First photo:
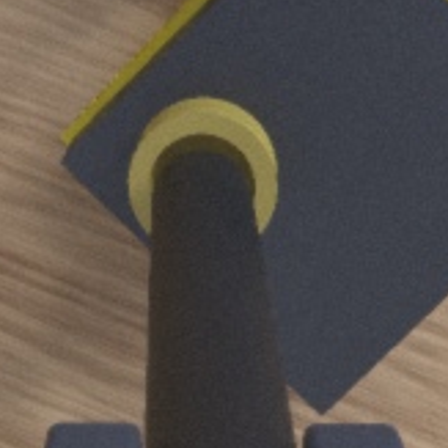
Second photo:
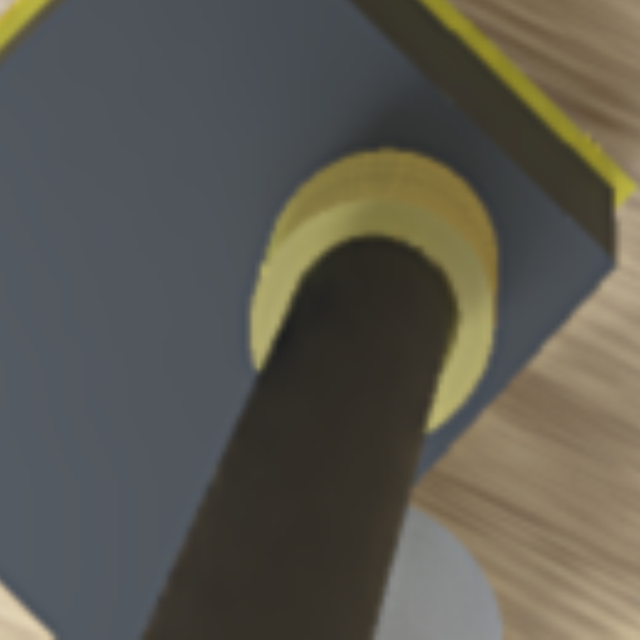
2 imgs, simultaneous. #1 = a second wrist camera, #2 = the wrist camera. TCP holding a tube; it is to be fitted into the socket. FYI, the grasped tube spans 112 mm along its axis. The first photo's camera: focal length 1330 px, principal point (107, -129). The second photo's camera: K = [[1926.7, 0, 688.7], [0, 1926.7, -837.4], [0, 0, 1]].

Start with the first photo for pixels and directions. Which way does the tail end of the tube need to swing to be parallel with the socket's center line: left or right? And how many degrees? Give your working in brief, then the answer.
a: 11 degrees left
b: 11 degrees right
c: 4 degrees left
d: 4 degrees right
Tip at (201, 198)
50 mm back along its center line: (211, 338)
If it were straight, that would be at (186, 313)
The difference has a component of 28.1 px right
At about 7.71 px/mm, that's 28.1 / 7.71 = 3.6 mm
Its tail end leans asin(3.6 / 50) = 4° that way, so its tip points left
So: c
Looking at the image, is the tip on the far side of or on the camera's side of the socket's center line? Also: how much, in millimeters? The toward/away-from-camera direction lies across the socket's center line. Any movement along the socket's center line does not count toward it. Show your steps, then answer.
The first photo: tip at (201, 198), socket at (202, 186)
The second photo: tip at (370, 320), socket at (372, 323)
Let g be the gap along the axis, d the offset away from the first photo's camera, and s the offset to the right in the first photo
s ≈ 0.2 mm
In the first photo it looks 2.0 mm out along the axis: 0.29 g + 0.96 d = 2.0
In the second photo it looks -0.2 mm out along the axis: 0.47 g - 0.88 d + 0.03 s = -0.2
Solving: g = 2.2 mm, d = 1.4 mm
So: far side, 1.4 mm
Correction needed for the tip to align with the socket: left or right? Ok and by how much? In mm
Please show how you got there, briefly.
Tip at (201, 198), socket at (202, 186)
Gap along the axis ≈ 2.3 mm
Pushed straight in, it lands at (202, 194)
Its miss has a component of 1.1 px right
Scale that way ≈ 5.93 px/mm
Offset = 1.1 / 5.93 = 0.2 mm
So: left, 0.2 mm
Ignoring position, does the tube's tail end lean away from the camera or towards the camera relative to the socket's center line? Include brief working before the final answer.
If it were straight, the tube would be seen about 17° from end-on
It's seen about 21° from end-on
Its tail end leans 21 - 17 = 4° away from the camera, so its tip points towards the camera
So: away
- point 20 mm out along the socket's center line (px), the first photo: (197, 223)
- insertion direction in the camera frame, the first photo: [0.11, -0.06, 0.99]
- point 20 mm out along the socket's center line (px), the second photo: (351, 439)
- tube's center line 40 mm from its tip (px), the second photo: (291, 550)
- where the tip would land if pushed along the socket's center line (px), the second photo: (372, 309)
